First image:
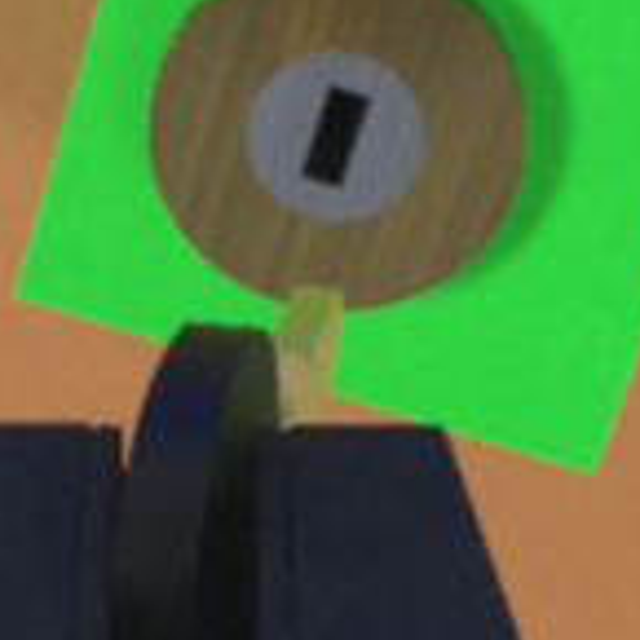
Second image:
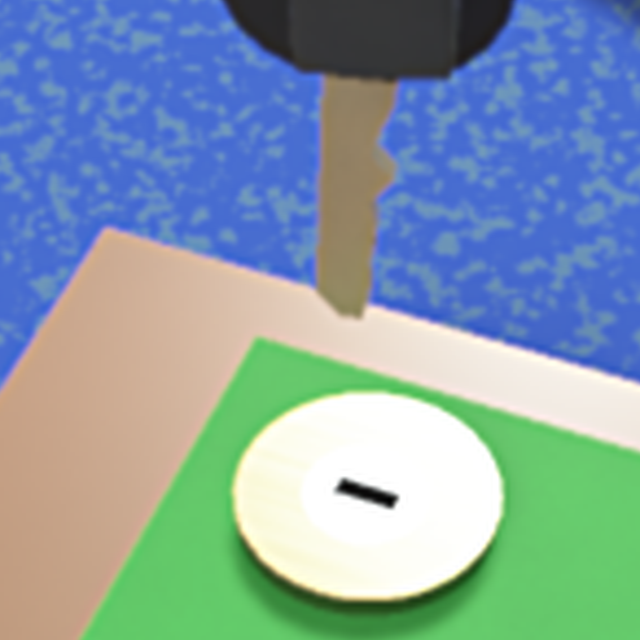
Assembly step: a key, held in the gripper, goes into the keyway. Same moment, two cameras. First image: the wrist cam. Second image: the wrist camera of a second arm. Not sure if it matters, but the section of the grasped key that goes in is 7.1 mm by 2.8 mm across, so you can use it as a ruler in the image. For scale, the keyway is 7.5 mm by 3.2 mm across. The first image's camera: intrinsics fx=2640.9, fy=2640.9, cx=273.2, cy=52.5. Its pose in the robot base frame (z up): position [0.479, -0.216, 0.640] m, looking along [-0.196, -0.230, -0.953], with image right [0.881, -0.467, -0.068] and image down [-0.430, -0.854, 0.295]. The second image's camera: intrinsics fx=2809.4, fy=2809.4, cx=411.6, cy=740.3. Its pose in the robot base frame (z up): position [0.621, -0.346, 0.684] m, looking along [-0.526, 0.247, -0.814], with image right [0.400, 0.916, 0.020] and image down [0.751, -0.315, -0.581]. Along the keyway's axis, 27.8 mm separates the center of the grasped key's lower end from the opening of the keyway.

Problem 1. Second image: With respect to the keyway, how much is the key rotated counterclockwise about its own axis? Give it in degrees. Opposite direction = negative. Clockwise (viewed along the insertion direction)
16
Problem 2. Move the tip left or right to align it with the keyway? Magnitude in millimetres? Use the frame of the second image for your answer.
Right, 1.7 mm
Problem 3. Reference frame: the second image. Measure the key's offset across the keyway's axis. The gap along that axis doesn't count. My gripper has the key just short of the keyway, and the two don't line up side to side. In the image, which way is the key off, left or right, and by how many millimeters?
Left, 1.7 mm
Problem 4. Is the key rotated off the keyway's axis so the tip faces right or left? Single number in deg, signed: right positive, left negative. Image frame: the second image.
-2
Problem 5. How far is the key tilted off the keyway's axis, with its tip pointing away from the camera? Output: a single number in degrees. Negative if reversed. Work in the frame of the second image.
-5
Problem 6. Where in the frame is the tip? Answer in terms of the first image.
[319, 303]
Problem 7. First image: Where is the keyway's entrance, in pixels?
[335, 136]
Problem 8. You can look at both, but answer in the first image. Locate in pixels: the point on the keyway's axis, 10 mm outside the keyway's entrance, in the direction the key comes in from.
[329, 183]
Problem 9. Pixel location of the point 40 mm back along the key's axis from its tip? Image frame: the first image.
[207, 597]
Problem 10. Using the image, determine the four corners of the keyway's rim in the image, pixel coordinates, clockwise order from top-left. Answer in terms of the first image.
[330, 84], [371, 97], [341, 189], [300, 176]
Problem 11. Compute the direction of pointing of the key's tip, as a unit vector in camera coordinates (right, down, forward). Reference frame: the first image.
[0.15, -0.27, 0.95]
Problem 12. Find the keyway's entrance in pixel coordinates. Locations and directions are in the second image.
[367, 493]
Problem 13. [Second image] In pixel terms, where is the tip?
[352, 309]
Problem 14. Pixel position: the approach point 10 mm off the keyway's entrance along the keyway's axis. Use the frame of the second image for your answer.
[367, 430]
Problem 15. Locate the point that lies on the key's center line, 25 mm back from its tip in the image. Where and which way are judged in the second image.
[361, 99]
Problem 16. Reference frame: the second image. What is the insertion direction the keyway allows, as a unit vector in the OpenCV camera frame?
[-0.02, 0.58, 0.81]
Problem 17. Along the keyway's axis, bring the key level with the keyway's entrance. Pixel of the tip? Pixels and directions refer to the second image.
[351, 494]
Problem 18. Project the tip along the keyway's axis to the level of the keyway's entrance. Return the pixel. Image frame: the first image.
[339, 158]
